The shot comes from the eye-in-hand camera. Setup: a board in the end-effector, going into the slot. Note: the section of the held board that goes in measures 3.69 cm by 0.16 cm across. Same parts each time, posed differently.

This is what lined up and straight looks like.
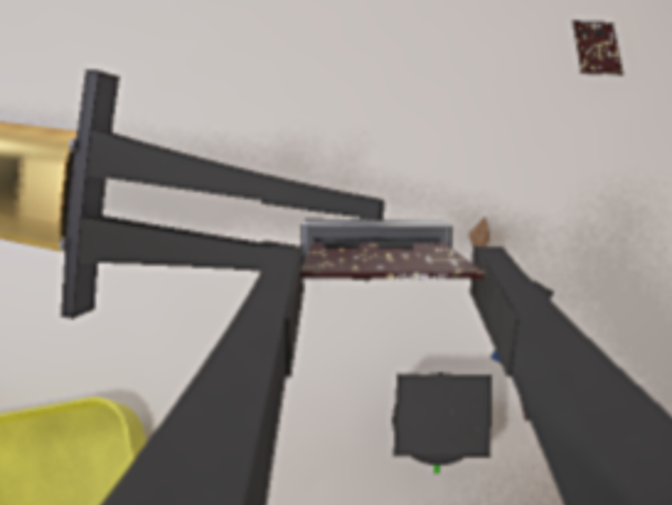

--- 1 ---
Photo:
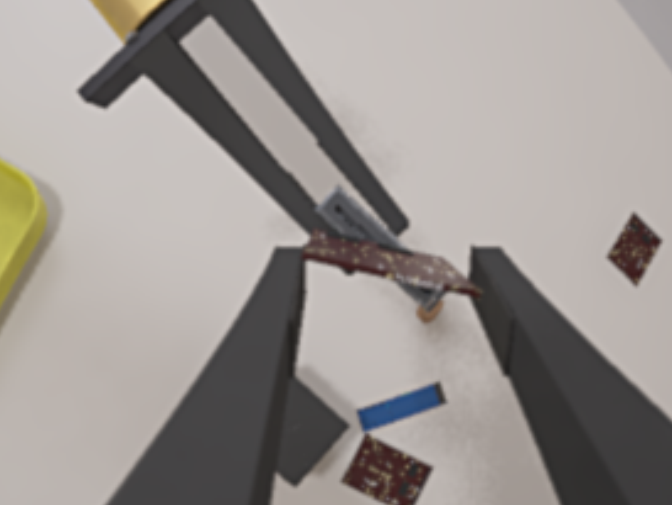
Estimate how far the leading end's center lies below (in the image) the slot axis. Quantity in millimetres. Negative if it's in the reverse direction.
-2.3
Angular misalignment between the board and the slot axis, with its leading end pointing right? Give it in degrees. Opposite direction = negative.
0.0
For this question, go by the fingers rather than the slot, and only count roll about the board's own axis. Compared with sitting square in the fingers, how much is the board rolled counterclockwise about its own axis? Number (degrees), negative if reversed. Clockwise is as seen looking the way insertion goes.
-12.5
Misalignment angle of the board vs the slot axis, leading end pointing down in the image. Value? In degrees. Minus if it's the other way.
0.0
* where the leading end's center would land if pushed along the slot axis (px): x=377, y=242
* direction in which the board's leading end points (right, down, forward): [0.01, -0.04, 1.00]

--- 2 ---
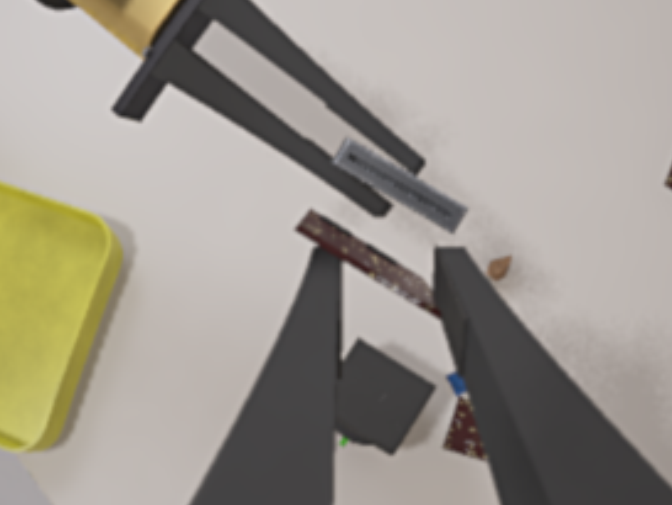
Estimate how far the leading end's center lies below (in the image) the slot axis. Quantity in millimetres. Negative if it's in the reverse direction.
16.2
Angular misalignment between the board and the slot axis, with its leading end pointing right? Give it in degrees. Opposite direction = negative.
-6.9
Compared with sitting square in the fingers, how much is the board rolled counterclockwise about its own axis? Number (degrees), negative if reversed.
-31.6
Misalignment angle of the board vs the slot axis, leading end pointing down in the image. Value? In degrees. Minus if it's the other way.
-0.4
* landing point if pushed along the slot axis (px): x=373, y=236
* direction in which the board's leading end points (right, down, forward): [0.01, -0.04, 1.00]

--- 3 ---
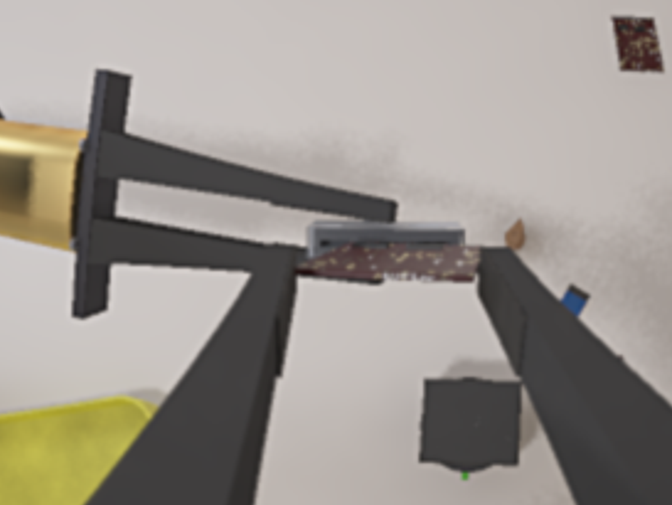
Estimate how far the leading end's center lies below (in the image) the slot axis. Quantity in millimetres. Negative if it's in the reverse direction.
-0.1
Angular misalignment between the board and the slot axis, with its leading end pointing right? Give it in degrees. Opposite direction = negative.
9.8
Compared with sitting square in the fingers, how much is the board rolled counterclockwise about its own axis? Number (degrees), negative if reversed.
0.0
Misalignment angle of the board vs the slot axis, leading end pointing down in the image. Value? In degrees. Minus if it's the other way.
0.2
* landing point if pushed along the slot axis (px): x=417, y=244
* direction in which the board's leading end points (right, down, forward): [0.25, -0.04, 0.97]

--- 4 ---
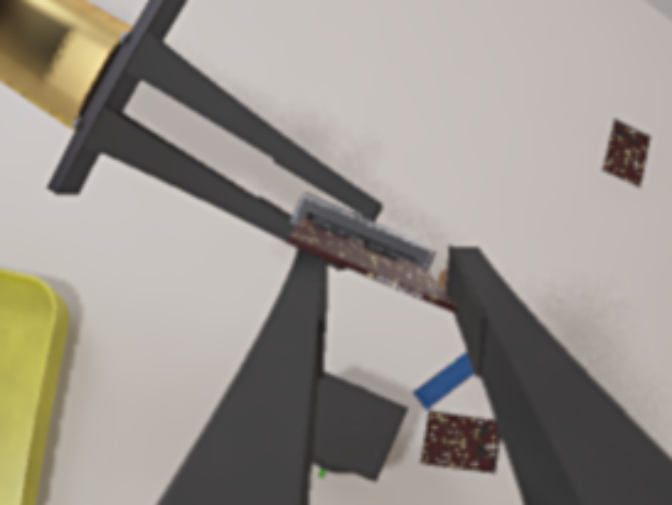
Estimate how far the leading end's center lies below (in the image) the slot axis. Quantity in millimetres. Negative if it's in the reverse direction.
0.2
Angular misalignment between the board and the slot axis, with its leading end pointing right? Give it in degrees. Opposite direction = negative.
-0.2
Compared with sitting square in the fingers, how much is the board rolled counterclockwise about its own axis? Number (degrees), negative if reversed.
-22.9
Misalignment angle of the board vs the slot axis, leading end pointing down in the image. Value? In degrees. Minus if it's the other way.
0.1
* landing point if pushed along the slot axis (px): x=362, y=238
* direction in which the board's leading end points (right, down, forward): [0.01, -0.04, 1.00]

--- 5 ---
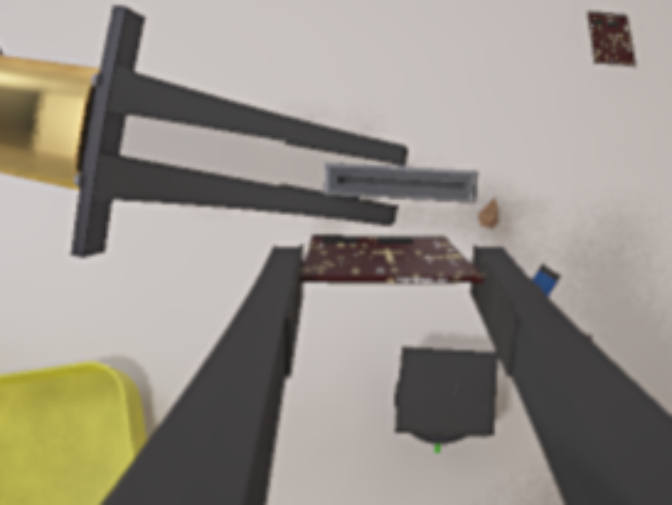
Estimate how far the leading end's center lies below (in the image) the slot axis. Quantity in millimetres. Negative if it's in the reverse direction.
14.9
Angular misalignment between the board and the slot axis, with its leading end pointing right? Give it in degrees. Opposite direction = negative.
-0.4
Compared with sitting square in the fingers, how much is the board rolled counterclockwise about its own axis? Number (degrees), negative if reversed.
0.0
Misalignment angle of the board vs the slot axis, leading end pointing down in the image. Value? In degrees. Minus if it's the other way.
-3.3
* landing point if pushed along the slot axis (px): x=376, y=234
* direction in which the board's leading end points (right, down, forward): [0.00, -0.10, 1.00]

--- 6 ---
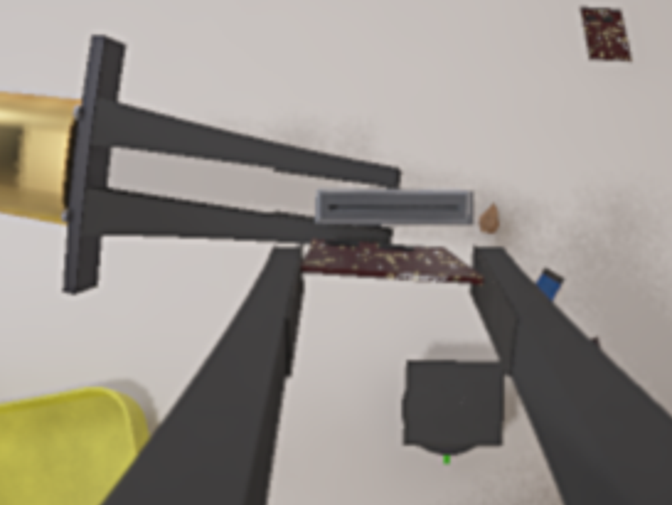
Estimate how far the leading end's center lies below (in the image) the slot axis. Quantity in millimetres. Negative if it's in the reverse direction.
10.2
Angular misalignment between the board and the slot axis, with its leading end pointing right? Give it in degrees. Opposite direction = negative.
0.0
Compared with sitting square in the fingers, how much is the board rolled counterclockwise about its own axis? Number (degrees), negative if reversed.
-3.5
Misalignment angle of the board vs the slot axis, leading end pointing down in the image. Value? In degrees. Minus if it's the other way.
0.0
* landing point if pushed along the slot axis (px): x=378, y=244
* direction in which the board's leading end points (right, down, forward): [0.01, -0.04, 1.00]

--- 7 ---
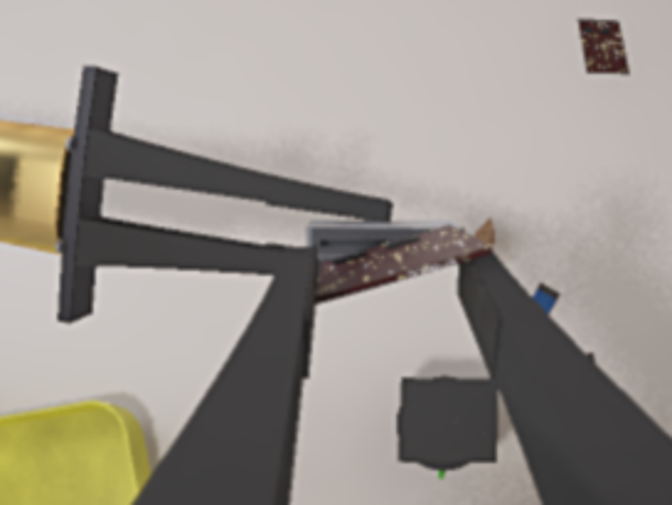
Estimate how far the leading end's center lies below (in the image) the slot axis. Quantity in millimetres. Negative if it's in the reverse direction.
0.1
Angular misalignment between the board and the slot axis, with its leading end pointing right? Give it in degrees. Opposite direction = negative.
0.0
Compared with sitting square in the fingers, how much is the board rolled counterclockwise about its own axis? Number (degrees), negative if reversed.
16.7
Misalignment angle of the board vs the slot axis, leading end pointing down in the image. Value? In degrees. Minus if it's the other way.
0.0
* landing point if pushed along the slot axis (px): x=386, y=244
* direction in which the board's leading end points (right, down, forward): [0.01, -0.04, 1.00]
